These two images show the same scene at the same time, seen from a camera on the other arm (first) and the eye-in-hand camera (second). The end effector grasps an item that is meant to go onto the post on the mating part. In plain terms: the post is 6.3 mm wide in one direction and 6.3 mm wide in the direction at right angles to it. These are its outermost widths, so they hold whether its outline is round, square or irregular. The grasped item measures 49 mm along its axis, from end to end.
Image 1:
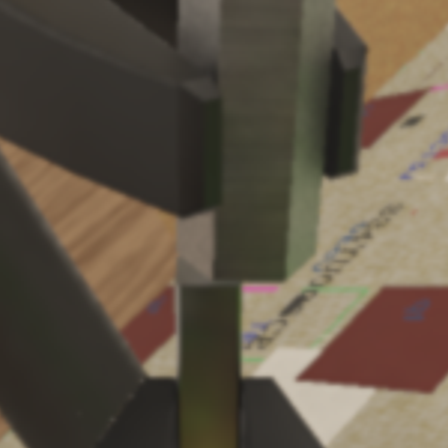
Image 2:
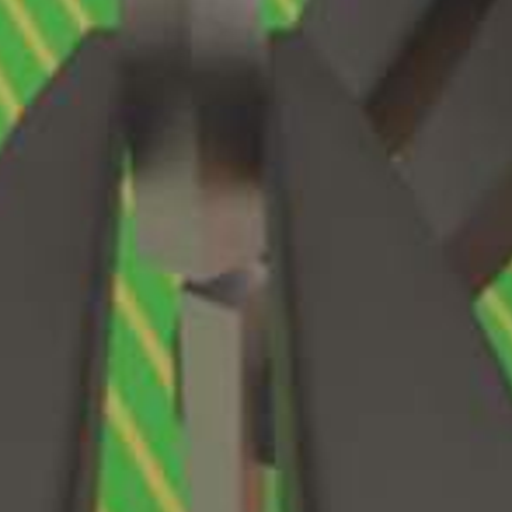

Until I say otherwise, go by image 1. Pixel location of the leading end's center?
(246, 255)

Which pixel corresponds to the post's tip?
(209, 269)

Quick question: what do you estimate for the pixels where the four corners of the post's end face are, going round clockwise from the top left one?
(176, 254), (241, 254), (243, 285), (174, 285)

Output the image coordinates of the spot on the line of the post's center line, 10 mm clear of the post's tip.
(209, 171)

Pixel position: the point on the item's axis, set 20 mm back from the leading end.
(255, 44)

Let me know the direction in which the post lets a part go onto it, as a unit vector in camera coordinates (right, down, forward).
[0.00, 0.87, 0.50]

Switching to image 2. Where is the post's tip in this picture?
(225, 277)

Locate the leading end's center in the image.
(199, 234)

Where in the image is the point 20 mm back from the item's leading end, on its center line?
(191, 49)

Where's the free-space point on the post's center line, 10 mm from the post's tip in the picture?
(224, 191)

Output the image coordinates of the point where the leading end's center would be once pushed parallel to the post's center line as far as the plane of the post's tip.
(200, 253)

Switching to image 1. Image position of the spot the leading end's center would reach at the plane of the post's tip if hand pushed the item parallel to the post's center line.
(245, 277)

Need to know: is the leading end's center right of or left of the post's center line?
right

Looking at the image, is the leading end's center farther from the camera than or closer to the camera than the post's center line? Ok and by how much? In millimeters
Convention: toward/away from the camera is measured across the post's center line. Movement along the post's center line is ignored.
closer, 1.6 mm

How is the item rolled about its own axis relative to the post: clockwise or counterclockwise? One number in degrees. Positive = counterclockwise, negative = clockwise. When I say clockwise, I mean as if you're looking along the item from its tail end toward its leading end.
0.9

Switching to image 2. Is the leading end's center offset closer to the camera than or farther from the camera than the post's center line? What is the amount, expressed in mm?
farther, 3.1 mm

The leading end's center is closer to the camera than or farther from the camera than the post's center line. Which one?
farther
